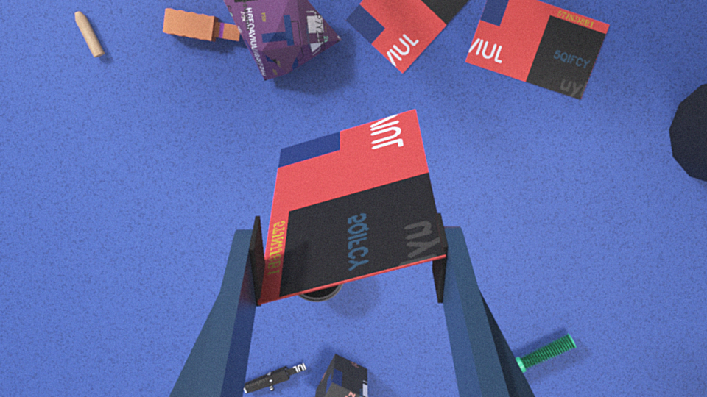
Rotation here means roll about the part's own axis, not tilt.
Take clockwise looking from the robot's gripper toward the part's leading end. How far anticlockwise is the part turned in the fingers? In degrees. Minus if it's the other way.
+18
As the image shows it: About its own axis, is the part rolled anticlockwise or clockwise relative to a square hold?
anticlockwise
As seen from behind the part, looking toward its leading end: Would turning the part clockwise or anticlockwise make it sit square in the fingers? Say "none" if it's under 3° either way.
clockwise
